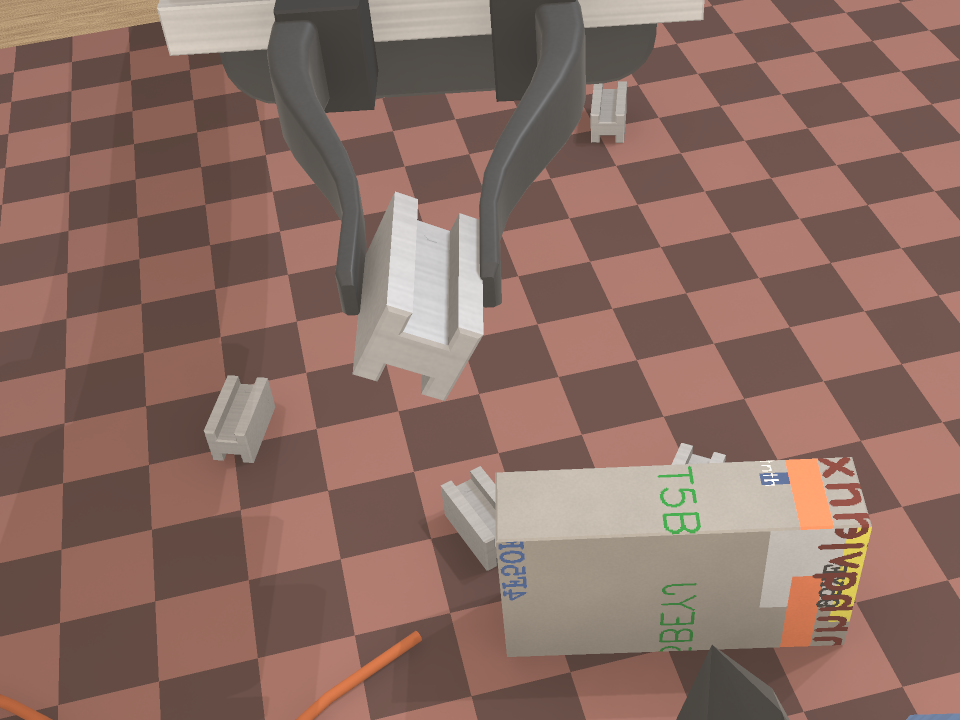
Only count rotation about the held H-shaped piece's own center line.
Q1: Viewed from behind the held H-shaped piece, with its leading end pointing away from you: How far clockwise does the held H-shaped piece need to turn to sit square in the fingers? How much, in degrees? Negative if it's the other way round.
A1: +27.0

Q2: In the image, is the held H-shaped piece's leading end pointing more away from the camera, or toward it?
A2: toward

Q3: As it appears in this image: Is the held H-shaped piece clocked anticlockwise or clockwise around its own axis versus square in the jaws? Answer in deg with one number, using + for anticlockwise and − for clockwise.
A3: -27.0
